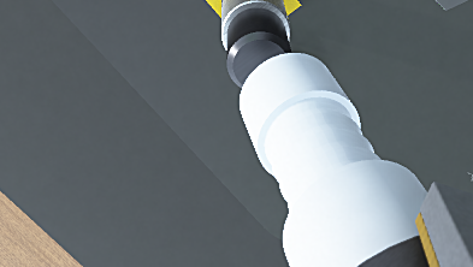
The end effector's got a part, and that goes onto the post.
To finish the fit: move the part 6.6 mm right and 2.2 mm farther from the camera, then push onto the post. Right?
Not yet. That move goes the wrong way. Tilt the part's rear end 10 degrees left and 7 degrees closer to the camera, pivoting on its leading end. Move the part 6.6 mm left and 2.2 mm farther from the camera. Then push it straight on.
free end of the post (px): (260, 65)
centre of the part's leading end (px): (287, 95)
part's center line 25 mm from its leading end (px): (315, 147)
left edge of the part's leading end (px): (240, 109)
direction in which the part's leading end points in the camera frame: [-0.27, -0.36, 0.89]
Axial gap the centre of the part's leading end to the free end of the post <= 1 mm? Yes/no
no
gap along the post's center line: 28.8 mm
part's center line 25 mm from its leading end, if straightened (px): (296, 141)
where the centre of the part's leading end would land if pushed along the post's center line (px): (278, 56)
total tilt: 13 degrees
